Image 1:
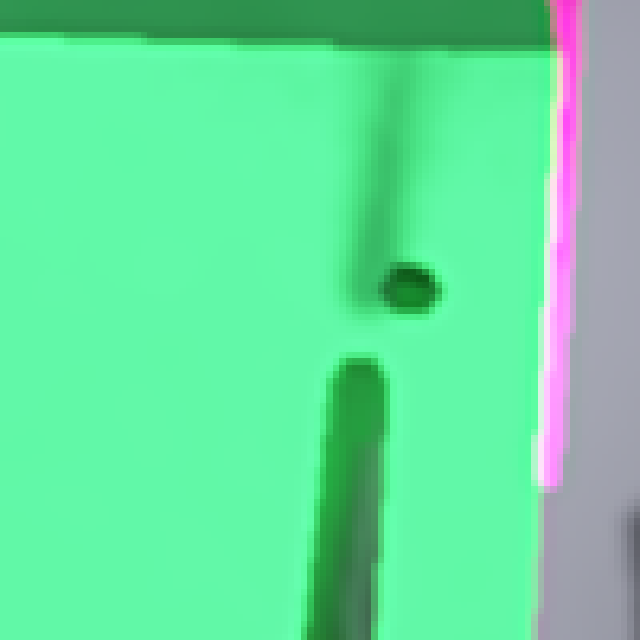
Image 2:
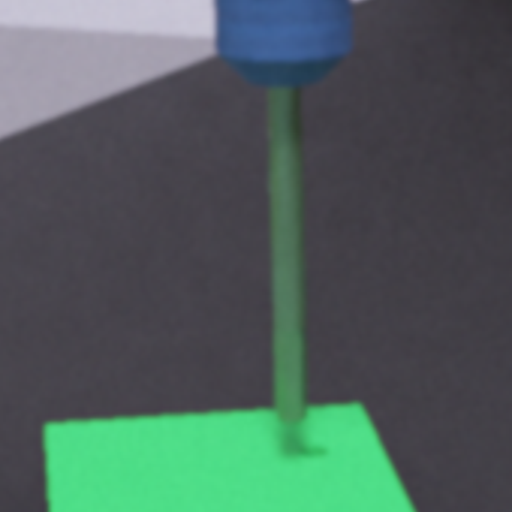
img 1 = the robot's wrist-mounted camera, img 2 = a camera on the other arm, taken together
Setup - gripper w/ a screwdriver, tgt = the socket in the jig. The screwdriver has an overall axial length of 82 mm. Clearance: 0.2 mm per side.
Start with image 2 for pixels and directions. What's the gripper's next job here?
Shift the screwdriver 2.1 mm right and 3.2 mm farther from the camera. Then push it straight in.
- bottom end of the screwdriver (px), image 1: [359, 378]
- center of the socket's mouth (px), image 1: [411, 290]
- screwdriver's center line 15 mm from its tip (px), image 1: [348, 518]
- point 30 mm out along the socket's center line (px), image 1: [400, 586]
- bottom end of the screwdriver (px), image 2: [292, 419]
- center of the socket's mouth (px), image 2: [313, 451]
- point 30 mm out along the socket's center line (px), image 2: [308, 171]
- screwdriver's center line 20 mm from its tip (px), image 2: [287, 229]
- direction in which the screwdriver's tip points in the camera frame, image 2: [0.01, 0.93, 0.36]
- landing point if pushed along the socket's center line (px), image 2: [293, 463]
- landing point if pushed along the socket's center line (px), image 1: [362, 337]
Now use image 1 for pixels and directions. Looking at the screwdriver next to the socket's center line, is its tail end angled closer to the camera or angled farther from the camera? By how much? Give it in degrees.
1.1° closer
